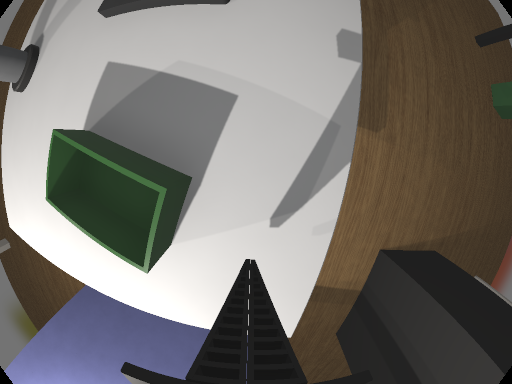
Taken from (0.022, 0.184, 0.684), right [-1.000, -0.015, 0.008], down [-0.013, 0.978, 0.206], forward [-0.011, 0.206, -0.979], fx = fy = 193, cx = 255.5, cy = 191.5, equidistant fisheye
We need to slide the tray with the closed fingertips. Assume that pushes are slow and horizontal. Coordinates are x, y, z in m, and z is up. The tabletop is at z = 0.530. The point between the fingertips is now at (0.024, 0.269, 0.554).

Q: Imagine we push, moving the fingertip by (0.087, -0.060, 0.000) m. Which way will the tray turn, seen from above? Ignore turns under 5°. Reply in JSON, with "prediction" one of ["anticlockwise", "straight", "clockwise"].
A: {"prediction": "anticlockwise"}

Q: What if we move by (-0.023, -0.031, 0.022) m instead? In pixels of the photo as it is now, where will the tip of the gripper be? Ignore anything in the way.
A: (285, 241)

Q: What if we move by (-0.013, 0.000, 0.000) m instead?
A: (266, 263)

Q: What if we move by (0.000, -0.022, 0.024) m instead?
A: (249, 255)

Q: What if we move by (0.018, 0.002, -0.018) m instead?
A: (230, 253)
